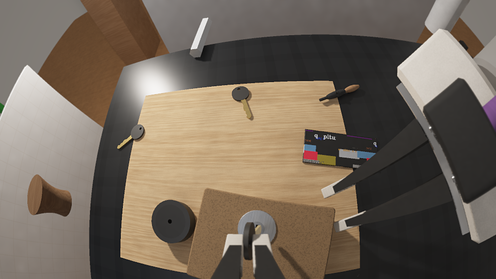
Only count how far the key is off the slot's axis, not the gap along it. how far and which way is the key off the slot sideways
3.2 mm right
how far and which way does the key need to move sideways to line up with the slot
3.2 mm left
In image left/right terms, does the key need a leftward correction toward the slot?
Yes
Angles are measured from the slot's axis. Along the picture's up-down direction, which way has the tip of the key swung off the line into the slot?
Upward
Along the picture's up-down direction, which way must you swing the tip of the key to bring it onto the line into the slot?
Downward
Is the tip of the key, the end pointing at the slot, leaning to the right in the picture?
Yes
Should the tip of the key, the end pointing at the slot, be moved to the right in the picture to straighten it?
No
